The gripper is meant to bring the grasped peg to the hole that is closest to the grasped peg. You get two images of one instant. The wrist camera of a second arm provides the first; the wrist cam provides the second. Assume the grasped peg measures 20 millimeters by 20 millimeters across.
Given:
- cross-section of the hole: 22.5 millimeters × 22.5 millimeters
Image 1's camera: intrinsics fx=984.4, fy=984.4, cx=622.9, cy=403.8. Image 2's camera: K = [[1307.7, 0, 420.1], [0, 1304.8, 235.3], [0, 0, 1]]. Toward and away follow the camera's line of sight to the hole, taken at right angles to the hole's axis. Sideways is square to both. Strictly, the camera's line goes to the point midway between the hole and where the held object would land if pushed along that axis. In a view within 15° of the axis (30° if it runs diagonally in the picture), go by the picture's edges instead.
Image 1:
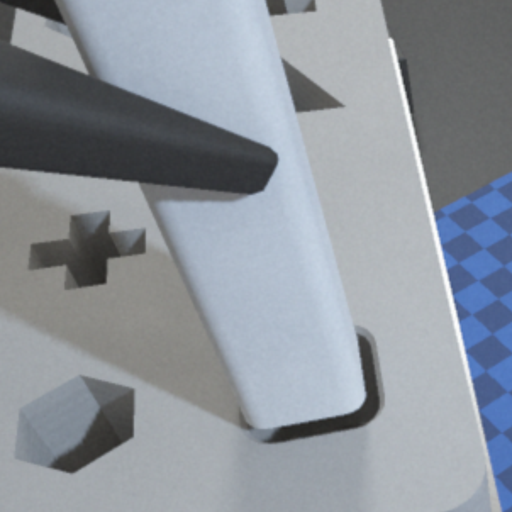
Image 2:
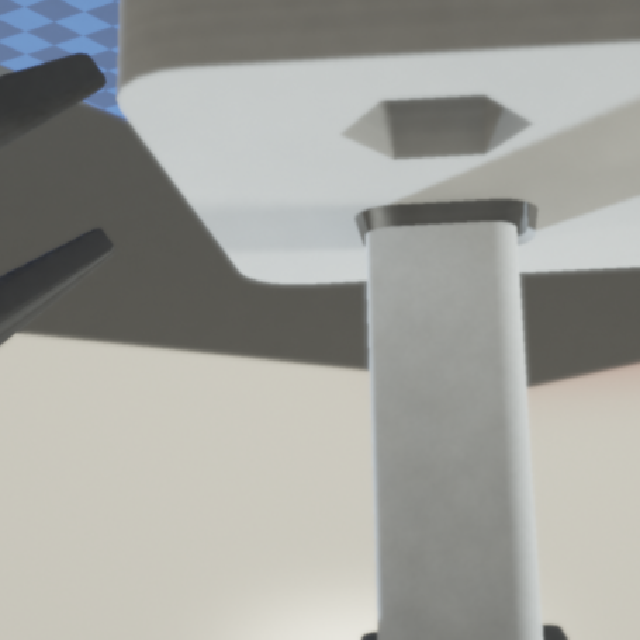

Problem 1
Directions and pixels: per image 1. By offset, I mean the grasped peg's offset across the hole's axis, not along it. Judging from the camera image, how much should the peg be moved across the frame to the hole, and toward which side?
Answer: 0.9 mm toward the right
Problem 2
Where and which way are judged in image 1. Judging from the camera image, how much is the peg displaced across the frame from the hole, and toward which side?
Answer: 0.9 mm toward the left
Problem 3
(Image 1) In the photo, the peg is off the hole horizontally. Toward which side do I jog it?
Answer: The right side
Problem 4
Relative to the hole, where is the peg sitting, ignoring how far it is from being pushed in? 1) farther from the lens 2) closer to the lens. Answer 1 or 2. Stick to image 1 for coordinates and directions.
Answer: 2
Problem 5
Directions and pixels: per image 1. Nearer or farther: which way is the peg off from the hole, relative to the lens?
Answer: Nearer
